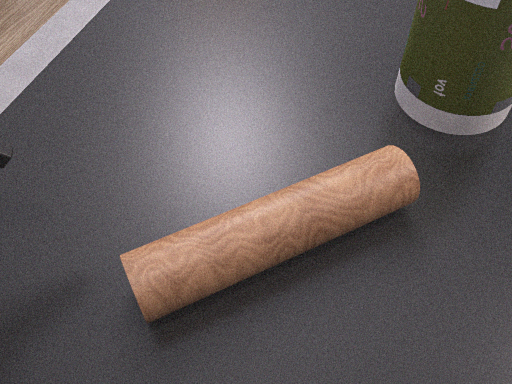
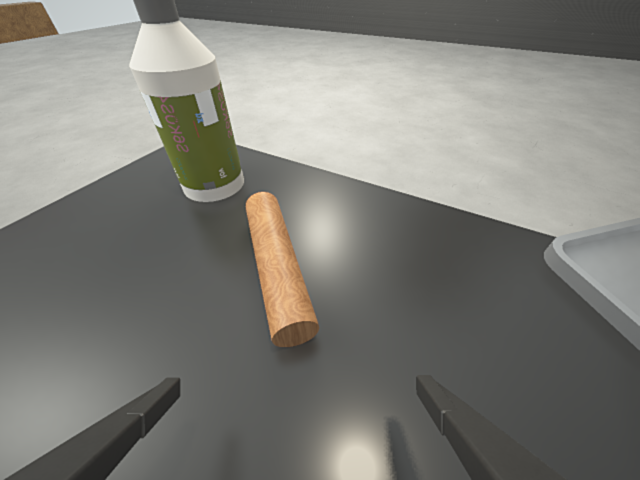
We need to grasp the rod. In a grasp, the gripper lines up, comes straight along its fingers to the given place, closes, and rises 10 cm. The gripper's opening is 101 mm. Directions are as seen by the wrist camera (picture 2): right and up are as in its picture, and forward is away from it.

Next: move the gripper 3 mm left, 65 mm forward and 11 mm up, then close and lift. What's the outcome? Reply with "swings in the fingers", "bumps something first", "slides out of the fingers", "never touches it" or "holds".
holds

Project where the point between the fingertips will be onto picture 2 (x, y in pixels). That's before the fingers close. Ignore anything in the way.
(301, 318)

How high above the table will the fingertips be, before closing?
16 mm
